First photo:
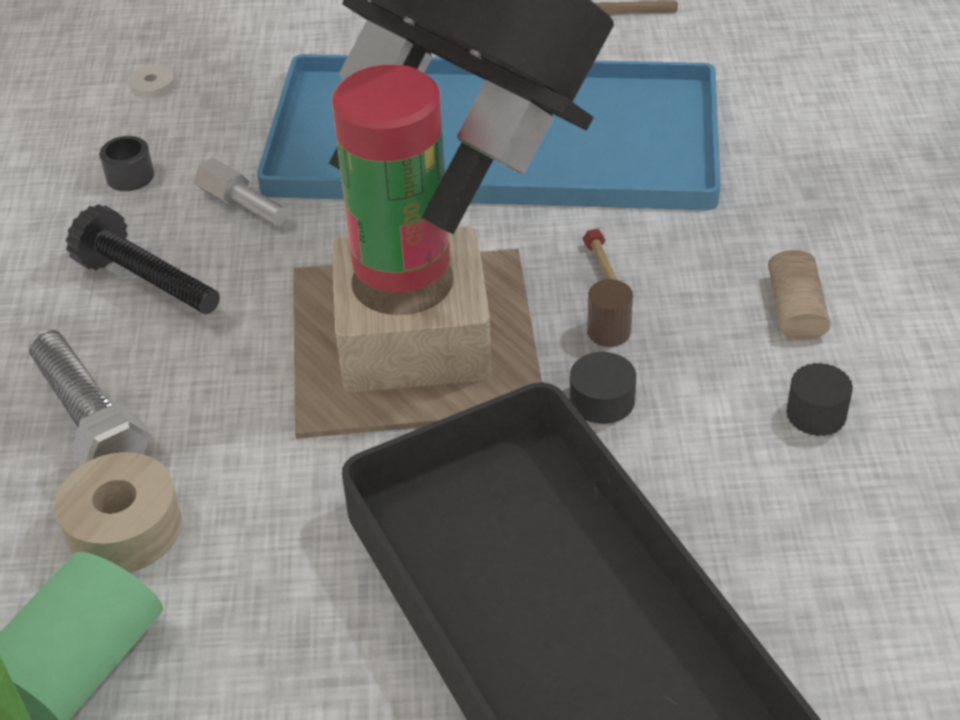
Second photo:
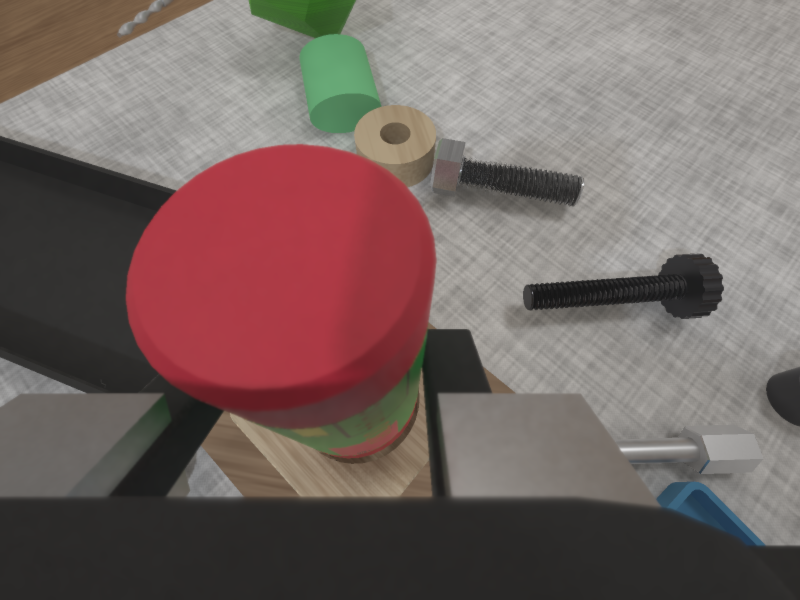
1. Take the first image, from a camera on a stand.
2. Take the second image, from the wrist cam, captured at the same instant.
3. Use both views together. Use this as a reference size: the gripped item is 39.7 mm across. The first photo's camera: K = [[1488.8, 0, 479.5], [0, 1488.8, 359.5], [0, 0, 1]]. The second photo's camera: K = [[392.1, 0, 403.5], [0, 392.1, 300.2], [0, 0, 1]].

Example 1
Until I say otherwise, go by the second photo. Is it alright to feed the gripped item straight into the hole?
Yes. It's lined up and straight, so push it straight in.
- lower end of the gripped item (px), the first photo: [401, 262]
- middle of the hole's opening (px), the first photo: [402, 280]
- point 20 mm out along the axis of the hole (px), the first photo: [399, 242]
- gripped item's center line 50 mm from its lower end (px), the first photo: [392, 163]
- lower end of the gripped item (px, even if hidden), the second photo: [354, 391]
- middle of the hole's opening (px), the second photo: [357, 396]
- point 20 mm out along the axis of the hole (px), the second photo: [350, 382]
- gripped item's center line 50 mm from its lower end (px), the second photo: [326, 337]
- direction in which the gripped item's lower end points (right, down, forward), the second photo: [0.00, 0.43, 0.90]
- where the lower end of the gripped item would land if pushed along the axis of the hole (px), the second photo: [357, 397]
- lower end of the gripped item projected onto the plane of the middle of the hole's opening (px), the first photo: [402, 279]
